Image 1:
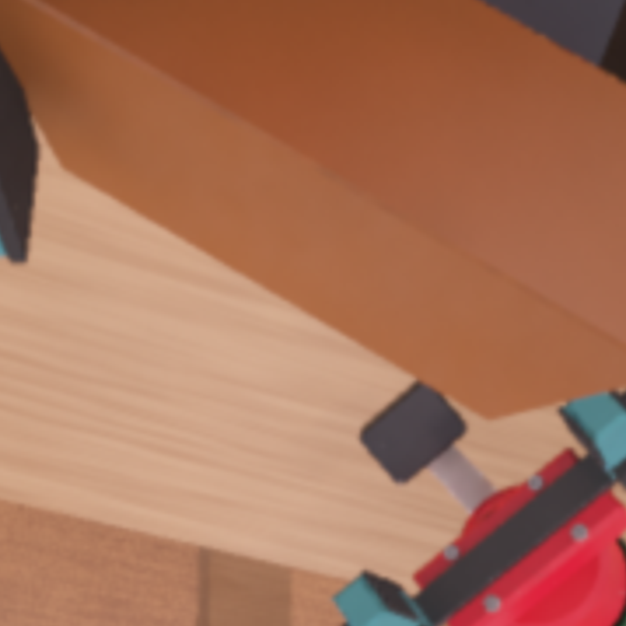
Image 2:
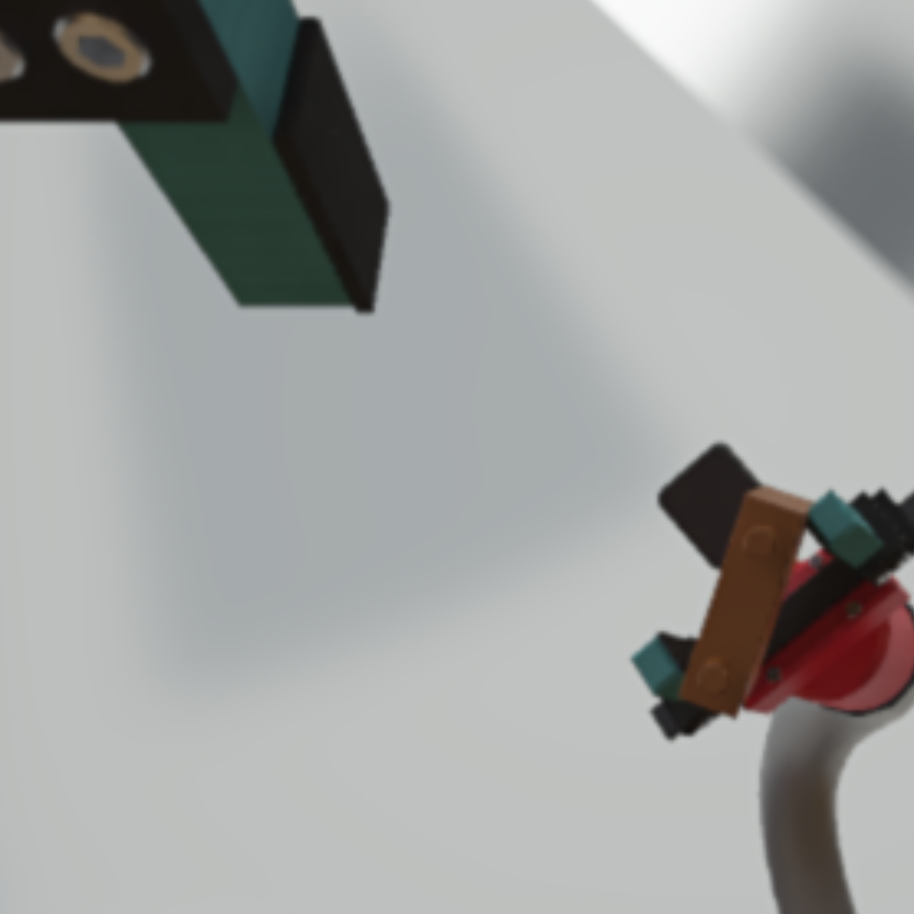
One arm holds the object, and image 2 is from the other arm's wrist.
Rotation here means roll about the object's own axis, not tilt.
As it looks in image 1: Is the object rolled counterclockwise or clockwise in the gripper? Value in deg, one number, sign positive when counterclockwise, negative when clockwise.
-31

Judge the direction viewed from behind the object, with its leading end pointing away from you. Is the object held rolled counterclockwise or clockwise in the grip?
clockwise
